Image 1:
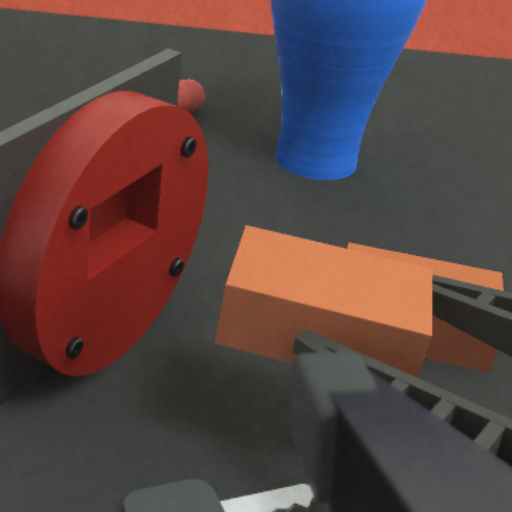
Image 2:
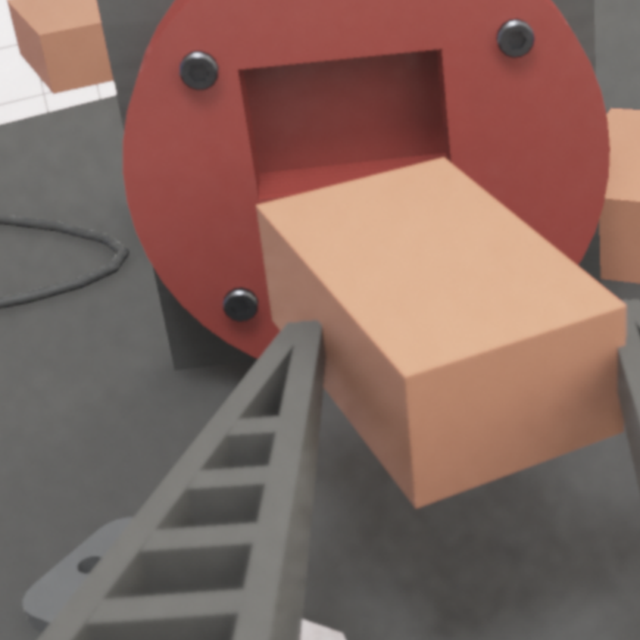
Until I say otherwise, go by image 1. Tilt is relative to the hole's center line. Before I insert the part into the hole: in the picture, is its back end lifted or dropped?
Lifted

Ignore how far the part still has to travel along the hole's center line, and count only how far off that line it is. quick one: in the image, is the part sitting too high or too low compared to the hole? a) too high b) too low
b

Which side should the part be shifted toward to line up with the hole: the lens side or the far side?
the lens side

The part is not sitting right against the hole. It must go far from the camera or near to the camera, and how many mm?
Near to the camera, by 2 mm.

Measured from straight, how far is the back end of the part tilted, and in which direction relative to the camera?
17.9°, away from the camera

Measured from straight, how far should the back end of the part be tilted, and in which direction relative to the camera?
17.9°, toward the camera
